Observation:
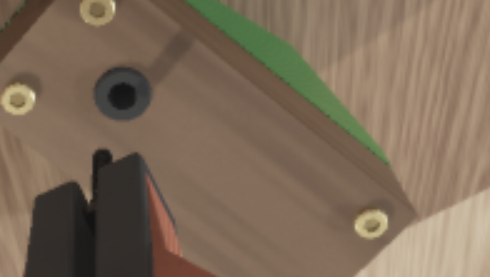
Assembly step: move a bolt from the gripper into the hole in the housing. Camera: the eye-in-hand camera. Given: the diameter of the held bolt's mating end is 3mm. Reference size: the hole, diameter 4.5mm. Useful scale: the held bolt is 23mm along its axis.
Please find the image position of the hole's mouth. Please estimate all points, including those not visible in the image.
(122, 96)
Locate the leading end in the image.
(102, 156)
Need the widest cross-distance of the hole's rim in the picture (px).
29 px
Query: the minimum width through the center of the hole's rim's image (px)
27 px
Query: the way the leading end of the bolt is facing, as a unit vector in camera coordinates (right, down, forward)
[0.01, -0.28, 0.96]
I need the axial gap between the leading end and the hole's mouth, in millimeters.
6.8 mm
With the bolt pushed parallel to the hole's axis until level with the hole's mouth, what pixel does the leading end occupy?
(102, 136)
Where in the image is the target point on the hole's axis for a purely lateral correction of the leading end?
(124, 115)
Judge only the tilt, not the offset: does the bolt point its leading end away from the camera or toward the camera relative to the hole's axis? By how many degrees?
Can't tell exactly from this view: probably between 2° toward and 31° away. A closer look or another angle would help.
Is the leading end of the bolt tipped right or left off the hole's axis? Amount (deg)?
Can't tell exactly from this view: somewhere between 3° left and 28° right. I'd look again from closer, or from another side.
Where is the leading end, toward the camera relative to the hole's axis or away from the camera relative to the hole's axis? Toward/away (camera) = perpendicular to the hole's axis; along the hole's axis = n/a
away
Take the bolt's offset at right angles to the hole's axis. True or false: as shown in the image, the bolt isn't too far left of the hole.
False
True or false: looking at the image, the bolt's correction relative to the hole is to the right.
True
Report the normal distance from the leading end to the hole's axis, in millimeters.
7.4 mm
